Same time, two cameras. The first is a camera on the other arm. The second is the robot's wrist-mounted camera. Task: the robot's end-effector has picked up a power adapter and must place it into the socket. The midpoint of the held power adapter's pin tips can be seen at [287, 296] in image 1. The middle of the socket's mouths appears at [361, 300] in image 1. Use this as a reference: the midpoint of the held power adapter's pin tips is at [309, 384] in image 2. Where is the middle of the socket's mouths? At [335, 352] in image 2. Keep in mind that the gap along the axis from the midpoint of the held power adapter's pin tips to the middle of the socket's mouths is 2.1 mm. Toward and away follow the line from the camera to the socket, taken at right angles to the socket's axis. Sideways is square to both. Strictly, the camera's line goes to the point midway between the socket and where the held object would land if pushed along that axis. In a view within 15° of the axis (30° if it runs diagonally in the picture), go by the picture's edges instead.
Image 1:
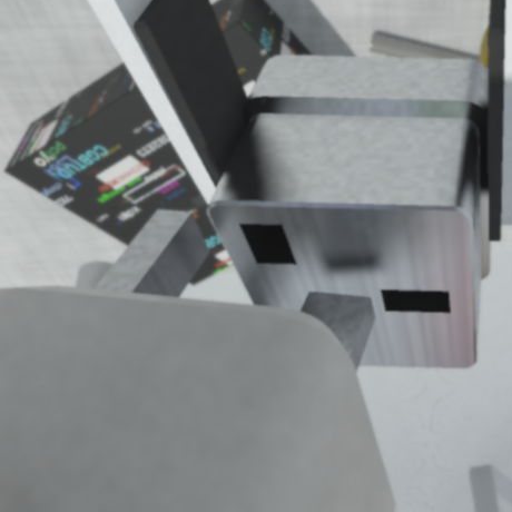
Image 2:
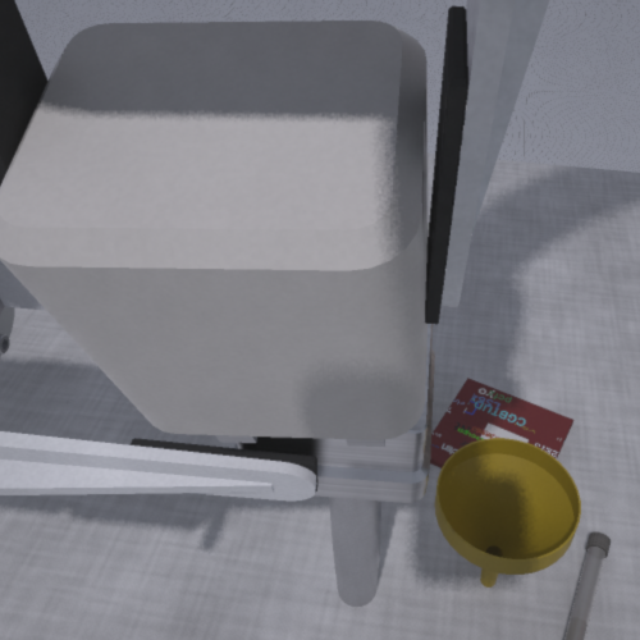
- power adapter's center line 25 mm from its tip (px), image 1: [191, 489]
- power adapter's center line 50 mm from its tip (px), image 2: [243, 197]
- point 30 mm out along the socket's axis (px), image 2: [326, 243]
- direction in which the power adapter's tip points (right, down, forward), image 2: [0.05, 0.51, 0.86]
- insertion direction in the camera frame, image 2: [-0.02, 0.59, 0.81]
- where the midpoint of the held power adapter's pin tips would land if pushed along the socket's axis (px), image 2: [310, 390]
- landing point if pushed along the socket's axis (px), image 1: [291, 283]

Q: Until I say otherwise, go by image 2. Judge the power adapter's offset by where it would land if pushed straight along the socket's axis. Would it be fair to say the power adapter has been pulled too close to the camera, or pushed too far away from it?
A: pulled

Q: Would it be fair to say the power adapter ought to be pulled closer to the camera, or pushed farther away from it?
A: pushed

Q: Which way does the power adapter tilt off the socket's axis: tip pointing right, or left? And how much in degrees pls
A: right, 5.0°

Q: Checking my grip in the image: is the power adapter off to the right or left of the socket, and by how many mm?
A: Left, 5.2 mm

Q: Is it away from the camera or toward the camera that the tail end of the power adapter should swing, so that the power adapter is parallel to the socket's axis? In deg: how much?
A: away, 4.9°

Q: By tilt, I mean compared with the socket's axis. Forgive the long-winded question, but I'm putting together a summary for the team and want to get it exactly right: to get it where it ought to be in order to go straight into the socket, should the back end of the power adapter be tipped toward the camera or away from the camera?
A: Away

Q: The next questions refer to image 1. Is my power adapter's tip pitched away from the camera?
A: Yes.

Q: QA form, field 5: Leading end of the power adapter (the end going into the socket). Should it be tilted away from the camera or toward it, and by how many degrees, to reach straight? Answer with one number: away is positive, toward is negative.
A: -1.5°

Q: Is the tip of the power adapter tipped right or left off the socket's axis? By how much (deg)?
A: right, 6.8°

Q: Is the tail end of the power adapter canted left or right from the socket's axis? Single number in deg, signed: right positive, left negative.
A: -6.8
